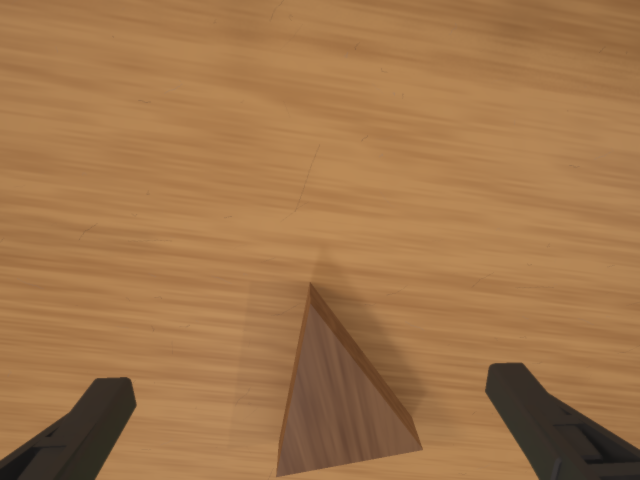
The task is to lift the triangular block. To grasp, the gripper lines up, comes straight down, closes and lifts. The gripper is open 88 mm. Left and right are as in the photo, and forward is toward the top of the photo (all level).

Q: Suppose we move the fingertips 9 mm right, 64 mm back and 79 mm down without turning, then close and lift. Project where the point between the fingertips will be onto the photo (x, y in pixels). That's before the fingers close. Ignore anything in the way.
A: (329, 379)

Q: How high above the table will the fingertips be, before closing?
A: 9 mm

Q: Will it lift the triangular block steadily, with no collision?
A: Yes.
